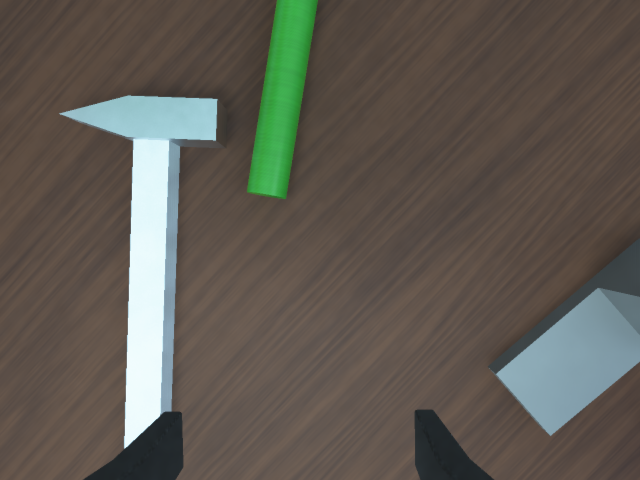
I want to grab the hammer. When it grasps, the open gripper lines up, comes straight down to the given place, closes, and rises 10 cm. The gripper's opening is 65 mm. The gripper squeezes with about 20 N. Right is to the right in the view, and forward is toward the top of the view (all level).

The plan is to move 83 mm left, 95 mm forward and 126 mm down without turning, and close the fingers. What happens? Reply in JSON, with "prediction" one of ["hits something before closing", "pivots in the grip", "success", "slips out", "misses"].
{"prediction": "success"}

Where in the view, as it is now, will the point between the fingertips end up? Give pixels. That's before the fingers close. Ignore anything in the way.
(172, 166)
